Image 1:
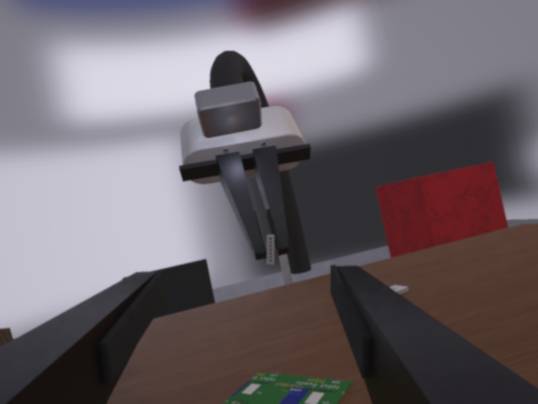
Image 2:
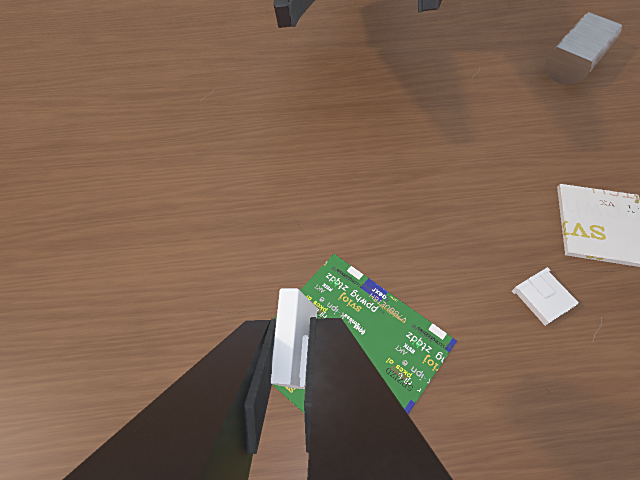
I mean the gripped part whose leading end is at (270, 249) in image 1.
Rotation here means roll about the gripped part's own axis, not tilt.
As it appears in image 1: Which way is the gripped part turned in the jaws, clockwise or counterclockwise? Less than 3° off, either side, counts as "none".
Clockwise
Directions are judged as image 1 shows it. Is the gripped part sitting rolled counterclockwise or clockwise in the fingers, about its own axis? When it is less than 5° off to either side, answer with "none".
Clockwise
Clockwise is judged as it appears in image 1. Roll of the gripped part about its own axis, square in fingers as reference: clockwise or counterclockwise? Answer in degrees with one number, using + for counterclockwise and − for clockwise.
-11.8
